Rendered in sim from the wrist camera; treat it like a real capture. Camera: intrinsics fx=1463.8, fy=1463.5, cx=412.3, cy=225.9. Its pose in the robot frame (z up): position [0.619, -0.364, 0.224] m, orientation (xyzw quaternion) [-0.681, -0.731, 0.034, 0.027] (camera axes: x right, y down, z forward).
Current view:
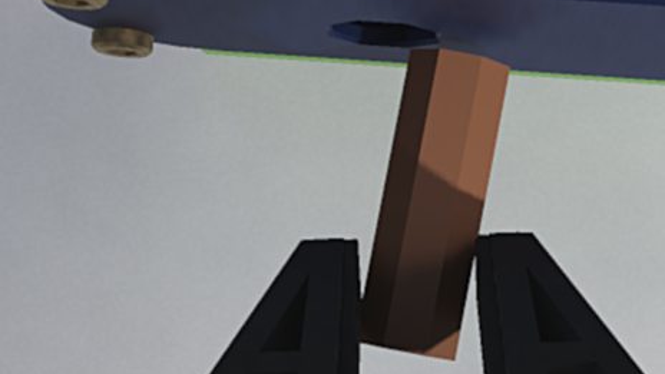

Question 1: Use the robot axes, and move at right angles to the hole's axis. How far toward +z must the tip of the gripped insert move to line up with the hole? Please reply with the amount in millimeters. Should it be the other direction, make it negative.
1.0

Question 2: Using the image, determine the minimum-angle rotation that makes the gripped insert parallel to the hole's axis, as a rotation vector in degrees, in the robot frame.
[0, -1, 7]

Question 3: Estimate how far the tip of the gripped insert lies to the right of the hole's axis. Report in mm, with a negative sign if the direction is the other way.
8.0

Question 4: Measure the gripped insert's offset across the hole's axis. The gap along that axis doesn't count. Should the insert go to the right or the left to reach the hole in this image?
The left

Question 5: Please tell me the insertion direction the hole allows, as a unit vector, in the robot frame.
[-1.00, 0.00, 0.00]

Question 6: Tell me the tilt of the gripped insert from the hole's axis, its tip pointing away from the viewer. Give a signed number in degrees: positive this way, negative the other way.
-1

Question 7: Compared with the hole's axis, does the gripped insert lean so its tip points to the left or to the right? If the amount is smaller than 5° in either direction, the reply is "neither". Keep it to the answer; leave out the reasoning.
right

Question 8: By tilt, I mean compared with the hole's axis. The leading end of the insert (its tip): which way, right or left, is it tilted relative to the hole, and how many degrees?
Right, 7°

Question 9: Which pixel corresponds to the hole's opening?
[383, 34]

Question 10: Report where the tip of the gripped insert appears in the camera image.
[459, 61]

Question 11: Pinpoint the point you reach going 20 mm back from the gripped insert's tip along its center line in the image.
[423, 252]

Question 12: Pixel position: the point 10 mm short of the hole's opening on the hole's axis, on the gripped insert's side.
[376, 131]

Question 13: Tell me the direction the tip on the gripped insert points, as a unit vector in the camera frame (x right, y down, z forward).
[0.19, -0.98, 0.06]

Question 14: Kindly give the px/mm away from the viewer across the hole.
2.1

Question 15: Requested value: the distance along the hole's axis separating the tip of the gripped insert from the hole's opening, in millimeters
2.1 mm

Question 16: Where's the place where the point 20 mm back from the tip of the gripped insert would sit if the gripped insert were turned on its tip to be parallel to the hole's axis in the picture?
[446, 255]

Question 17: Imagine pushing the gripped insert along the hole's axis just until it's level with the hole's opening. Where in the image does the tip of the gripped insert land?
[461, 42]
